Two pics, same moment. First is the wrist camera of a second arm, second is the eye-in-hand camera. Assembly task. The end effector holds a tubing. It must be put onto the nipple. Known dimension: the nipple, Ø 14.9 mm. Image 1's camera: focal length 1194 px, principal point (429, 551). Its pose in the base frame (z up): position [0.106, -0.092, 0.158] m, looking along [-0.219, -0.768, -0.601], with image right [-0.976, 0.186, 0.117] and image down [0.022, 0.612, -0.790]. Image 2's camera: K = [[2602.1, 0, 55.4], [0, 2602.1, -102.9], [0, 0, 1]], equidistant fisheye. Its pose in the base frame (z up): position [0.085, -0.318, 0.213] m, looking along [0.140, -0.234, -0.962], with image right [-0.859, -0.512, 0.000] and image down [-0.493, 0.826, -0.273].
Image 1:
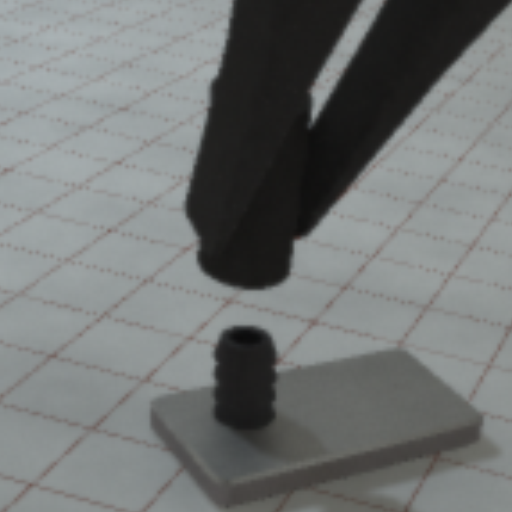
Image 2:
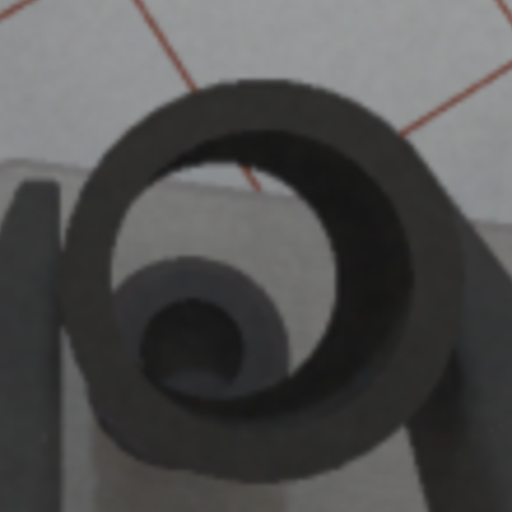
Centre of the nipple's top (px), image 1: (246, 337)
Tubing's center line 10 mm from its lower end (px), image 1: (248, 224)
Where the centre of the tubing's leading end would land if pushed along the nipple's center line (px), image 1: (242, 331)
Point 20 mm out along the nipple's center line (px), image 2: (208, 318)
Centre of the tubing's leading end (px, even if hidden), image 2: (219, 281)
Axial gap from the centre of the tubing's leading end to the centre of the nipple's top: 16 mm
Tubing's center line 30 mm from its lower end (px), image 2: (250, 281)
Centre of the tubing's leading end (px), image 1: (244, 265)
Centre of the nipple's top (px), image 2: (192, 350)
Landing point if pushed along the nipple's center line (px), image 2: (205, 310)
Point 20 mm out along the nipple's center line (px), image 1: (248, 255)

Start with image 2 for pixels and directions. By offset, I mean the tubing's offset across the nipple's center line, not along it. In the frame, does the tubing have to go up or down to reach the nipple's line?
It has to go down in the frame.

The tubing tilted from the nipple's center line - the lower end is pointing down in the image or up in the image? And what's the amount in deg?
Up, 7 degrees

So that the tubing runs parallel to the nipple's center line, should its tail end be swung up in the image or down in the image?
Up

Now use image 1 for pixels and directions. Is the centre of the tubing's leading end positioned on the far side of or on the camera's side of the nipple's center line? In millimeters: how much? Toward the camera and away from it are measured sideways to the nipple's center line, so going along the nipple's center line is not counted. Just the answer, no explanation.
Far side, 3 mm
